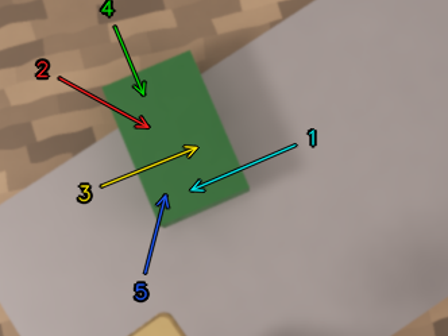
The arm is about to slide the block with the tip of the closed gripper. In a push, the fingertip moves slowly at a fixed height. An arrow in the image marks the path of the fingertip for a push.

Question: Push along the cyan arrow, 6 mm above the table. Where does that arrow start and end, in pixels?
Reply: From (295, 145) to (191, 189)

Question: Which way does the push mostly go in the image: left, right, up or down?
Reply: left

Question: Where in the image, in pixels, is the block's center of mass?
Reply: (177, 140)

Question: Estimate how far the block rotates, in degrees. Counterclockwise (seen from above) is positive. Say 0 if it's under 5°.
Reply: -36
